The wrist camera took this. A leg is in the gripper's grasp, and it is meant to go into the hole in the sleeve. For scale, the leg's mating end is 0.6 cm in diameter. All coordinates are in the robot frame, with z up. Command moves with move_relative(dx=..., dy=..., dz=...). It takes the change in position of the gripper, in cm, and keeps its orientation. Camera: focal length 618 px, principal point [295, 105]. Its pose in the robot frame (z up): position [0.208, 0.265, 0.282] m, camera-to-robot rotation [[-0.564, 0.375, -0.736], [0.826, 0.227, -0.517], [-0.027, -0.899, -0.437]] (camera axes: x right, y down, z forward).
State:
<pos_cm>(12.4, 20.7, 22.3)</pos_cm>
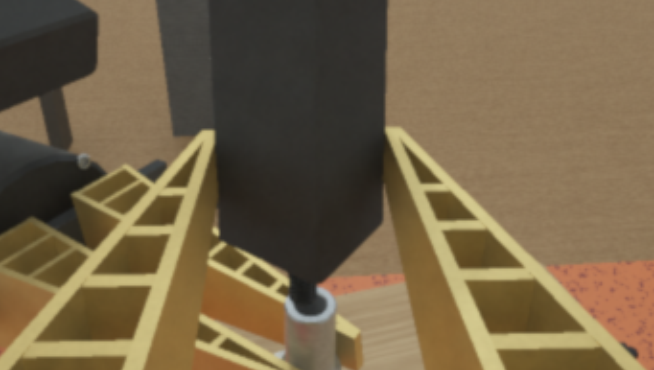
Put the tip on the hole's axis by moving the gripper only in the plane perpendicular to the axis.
move_relative(dx=-0.3, dy=0.0, dz=0.0)
